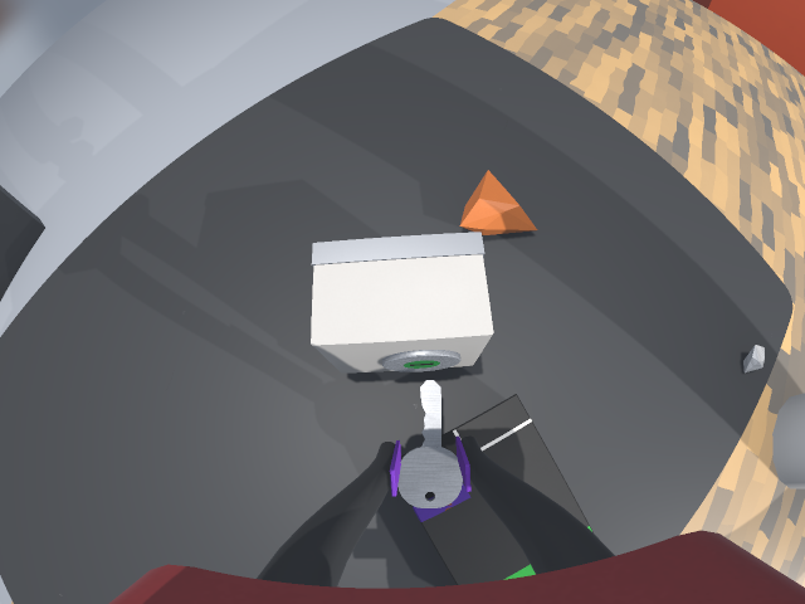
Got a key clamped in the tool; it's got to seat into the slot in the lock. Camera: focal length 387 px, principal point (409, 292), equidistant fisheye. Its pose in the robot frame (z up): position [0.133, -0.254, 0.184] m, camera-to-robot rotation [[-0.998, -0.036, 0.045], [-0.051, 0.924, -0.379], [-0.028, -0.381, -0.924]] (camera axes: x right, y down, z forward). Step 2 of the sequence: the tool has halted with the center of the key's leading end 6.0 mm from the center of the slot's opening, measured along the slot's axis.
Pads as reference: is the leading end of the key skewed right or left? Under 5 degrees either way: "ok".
ok
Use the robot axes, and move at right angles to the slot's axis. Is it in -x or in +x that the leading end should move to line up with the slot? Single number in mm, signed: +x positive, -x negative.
2.9
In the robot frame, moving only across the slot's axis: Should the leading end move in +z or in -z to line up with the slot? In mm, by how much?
Unclear from this view: somewhere between 3.0 mm -z and 8.0 mm +z. A closer look or another angle would help.
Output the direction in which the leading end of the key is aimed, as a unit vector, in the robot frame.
[0.04, -1.00, 0.08]
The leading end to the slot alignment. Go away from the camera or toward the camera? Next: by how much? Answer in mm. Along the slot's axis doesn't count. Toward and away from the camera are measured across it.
Can't tell exactly from this view: probably between 5.0 mm toward and 6.0 mm away. I'd look again from closer, or from another side.
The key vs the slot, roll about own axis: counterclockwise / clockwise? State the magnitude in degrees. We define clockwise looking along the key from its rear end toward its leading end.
Unclear from this view: somewhere between 12 degrees clockwise and 16 degrees counterclockwise. I'd look again from closer, or from another side.
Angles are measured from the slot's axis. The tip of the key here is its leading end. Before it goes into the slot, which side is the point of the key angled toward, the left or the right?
It's angled toward the right.
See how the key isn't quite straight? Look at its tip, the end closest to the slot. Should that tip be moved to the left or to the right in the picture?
Left
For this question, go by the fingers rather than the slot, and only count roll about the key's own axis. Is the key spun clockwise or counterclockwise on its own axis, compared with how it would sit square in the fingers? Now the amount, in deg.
Hard to tell from this view: somewhere between 25 degrees clockwise and 2 degrees counterclockwise. I'd look again from closer, or from another side.
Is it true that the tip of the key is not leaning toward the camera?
No
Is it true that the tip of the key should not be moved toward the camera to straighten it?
Yes
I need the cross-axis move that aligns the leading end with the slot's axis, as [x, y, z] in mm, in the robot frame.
[2.9, 0.3, 3.1]
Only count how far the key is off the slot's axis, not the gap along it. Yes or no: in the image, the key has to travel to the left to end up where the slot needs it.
Yes
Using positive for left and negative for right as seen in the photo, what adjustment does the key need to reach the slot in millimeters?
+2.9 mm
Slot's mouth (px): (421, 364)
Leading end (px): (430, 380)
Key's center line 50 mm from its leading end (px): (429, 502)
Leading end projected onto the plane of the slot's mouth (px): (429, 365)
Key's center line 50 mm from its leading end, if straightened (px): (438, 504)
